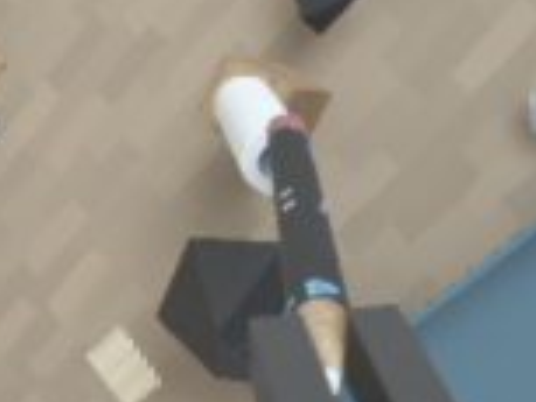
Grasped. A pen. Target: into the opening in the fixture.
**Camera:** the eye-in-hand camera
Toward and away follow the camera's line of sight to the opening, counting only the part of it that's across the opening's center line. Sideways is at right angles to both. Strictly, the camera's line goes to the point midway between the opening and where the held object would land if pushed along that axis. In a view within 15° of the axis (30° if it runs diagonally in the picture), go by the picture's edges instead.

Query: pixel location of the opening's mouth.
(277, 161)
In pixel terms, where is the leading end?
(285, 131)
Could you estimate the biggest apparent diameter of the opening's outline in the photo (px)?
41 px
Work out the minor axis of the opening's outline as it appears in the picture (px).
38 px
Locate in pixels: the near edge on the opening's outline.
(267, 145)
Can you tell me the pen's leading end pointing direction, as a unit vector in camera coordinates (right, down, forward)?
[0.13, -0.46, 0.88]
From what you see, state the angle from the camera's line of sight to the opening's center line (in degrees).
22°
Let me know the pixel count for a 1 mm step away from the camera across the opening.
4.0
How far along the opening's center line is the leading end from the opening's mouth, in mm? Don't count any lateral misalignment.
10 mm
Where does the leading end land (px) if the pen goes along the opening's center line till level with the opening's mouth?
(277, 118)
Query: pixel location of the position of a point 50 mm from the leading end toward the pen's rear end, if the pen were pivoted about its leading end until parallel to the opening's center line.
(342, 217)
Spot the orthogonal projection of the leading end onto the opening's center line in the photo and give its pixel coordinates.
(285, 176)
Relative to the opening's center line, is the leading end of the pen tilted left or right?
Right
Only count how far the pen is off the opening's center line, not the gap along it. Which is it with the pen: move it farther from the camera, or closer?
Move it farther from the camera, 9 mm.
